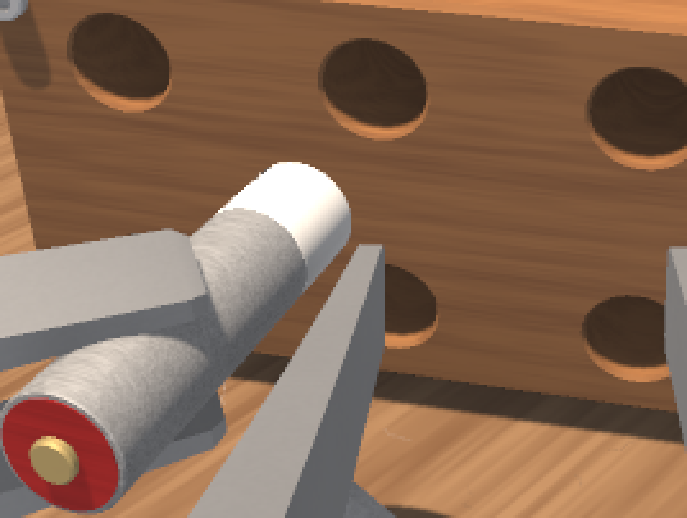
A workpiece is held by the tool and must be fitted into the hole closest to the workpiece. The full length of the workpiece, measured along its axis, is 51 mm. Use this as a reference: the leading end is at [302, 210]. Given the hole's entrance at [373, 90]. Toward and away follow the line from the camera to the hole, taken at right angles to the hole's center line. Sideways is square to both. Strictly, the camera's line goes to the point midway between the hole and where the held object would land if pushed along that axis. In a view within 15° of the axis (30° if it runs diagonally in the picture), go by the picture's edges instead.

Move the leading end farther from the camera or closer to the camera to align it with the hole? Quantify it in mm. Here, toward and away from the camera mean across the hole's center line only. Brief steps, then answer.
Leading end at [302, 210], hole at [373, 90]
Gap along the axis ≈ 30.2 mm
Pushed straight in, it lands at [375, 95]
Its miss has a component of 2.9 px farther from the camera
Scale that way ≈ 5.5 px/mm
Offset = 2.9 / 5.5 = 0.5 mm
Answer: Closer, 0.5 mm
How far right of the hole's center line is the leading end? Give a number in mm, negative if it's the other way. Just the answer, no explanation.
0.7
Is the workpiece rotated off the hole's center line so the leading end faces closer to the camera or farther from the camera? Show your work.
If it were straight, the workpiece would be seen about 41° from end-on
It's seen about 40° from end-on
Its back end leans 41 - 40 = 1° closer to the camera, so its leading end points farther from the camera
Answer: Farther
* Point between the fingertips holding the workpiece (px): [208, 334]
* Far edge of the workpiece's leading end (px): [279, 246]
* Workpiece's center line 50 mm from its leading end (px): [59, 456]
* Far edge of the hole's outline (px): [349, 126]
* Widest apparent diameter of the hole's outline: 109 px
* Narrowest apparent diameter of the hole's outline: 88 px
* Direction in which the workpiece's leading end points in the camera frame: [0.29, -0.36, 0.89]
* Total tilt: 8 deg
